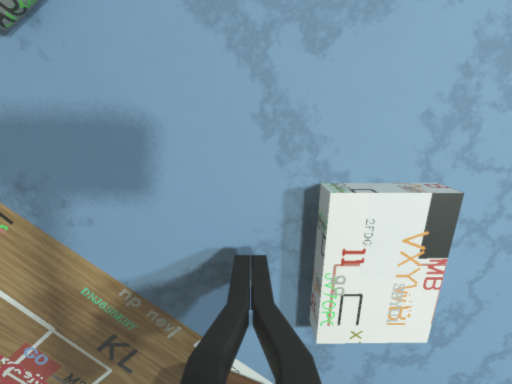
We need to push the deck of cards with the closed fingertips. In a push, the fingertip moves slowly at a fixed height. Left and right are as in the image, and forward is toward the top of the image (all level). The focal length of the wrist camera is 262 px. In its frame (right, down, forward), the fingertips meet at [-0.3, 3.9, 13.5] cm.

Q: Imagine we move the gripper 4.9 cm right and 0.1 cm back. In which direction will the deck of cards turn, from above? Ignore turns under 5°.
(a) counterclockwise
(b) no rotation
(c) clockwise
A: b
